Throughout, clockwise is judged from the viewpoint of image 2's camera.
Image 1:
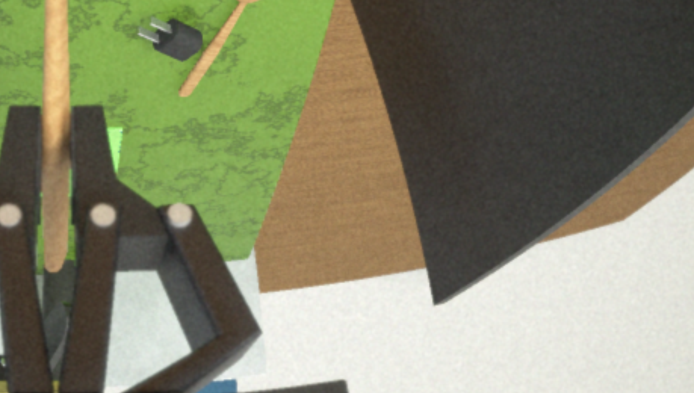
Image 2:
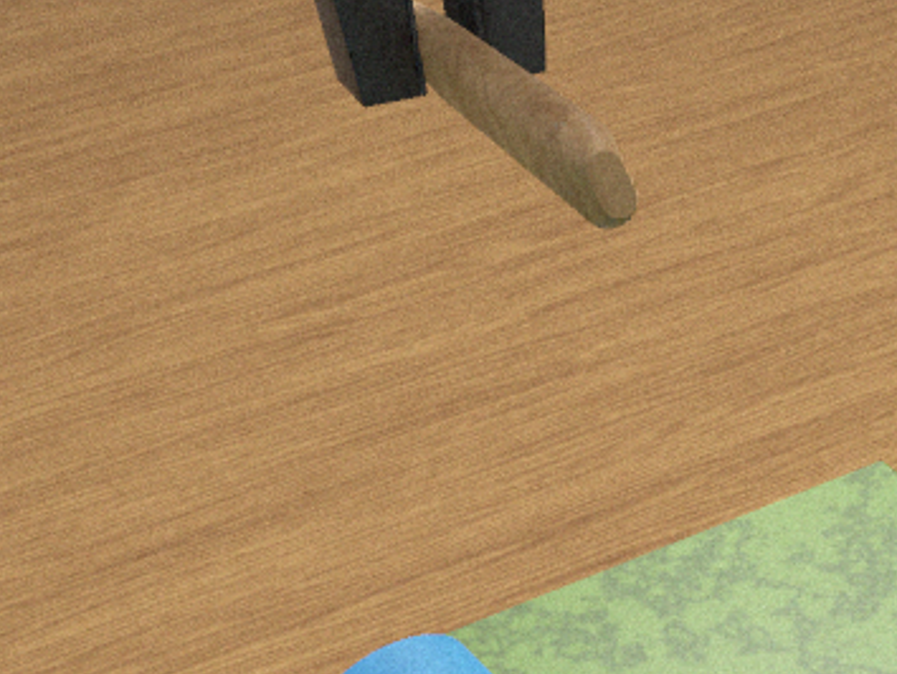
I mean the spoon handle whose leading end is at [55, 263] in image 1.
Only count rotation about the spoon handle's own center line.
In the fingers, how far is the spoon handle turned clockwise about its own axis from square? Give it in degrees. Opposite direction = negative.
-18

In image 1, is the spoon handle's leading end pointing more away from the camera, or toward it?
away

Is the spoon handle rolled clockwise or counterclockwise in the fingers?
counterclockwise

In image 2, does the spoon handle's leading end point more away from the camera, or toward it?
toward
